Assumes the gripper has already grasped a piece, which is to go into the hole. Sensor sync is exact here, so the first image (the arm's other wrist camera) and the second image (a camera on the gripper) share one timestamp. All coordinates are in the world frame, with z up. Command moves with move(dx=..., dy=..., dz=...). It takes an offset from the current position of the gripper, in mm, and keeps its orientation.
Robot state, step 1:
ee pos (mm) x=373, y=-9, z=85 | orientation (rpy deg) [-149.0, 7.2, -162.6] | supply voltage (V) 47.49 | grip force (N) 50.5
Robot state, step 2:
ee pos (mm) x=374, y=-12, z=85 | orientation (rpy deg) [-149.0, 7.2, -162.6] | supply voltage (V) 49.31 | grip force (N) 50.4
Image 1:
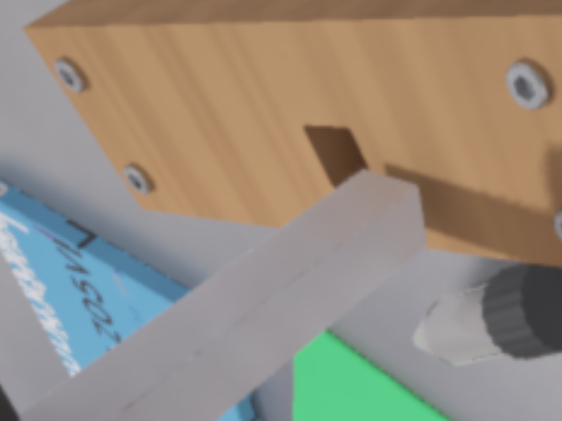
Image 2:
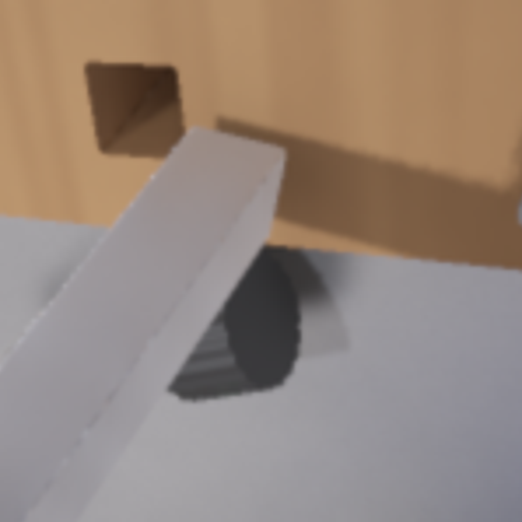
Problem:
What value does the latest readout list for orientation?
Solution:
[-149.0, 7.2, -162.6]
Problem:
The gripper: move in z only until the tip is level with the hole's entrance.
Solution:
move(dx=0, dy=0, dz=-2)
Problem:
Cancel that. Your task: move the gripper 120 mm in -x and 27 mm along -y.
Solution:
move(dx=-120, dy=-27, dz=0)
